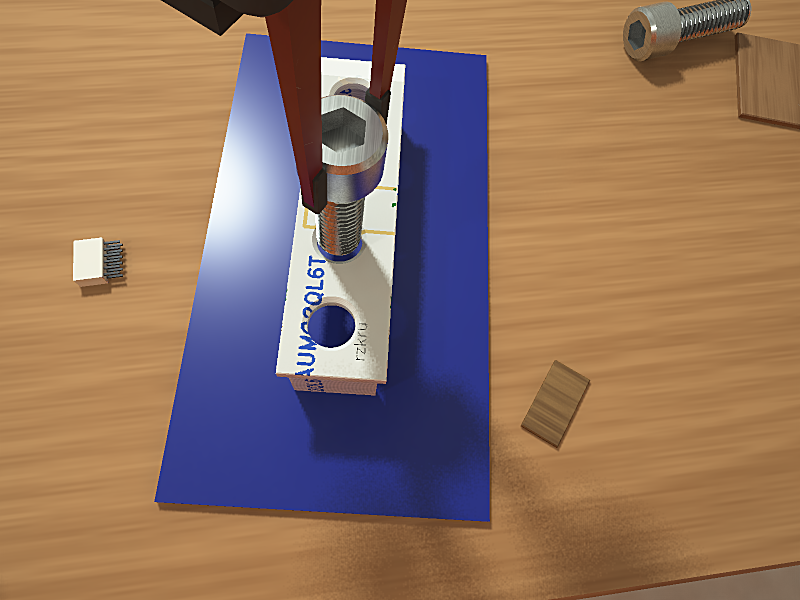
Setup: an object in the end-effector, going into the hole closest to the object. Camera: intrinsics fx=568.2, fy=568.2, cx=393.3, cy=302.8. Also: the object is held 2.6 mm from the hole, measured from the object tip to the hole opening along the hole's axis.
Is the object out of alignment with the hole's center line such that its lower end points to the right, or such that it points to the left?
left

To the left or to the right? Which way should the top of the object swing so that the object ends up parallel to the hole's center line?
left
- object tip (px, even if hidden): x=338, y=236
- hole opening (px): x=339, y=239
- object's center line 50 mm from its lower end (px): x=340, y=174
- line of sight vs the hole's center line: 28°
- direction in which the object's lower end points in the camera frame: [-0.10, 0.34, 0.93]
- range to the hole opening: 25.8 cm
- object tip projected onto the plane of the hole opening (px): x=339, y=239
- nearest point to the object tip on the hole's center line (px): x=339, y=236
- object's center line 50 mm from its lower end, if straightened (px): x=335, y=171
